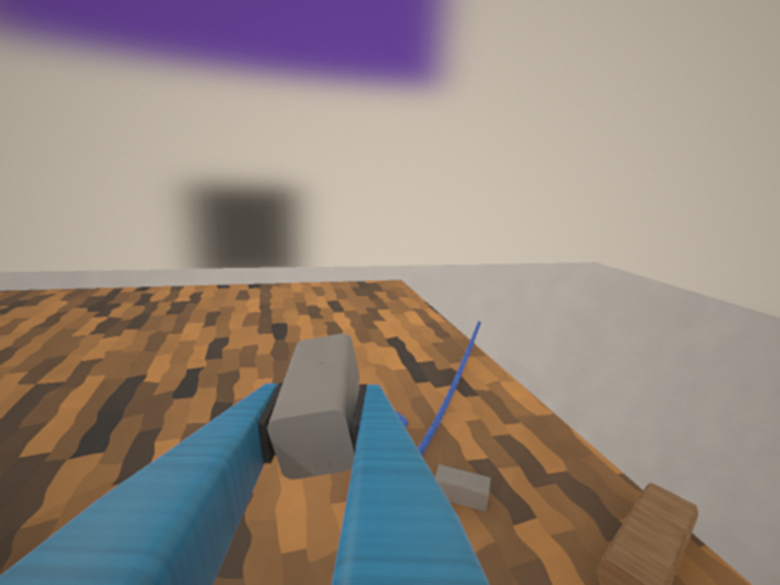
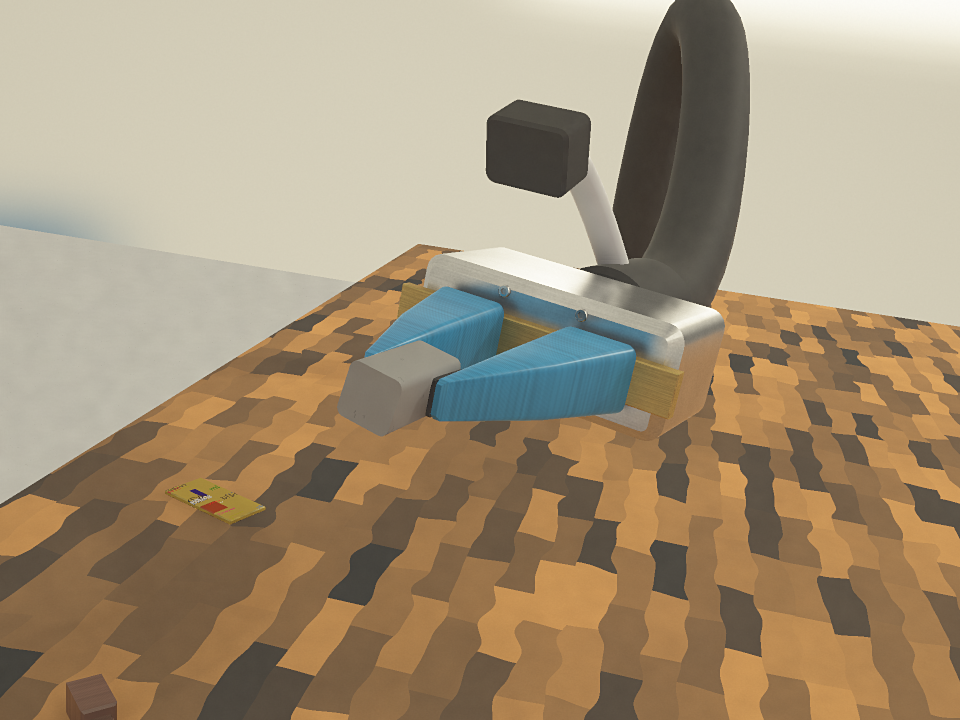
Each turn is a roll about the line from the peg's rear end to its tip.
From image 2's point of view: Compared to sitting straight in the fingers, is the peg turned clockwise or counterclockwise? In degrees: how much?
clockwise, 8 deg
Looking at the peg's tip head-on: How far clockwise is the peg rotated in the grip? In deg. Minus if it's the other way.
8
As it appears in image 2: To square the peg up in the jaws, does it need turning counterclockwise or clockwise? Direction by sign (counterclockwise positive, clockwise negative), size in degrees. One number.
8
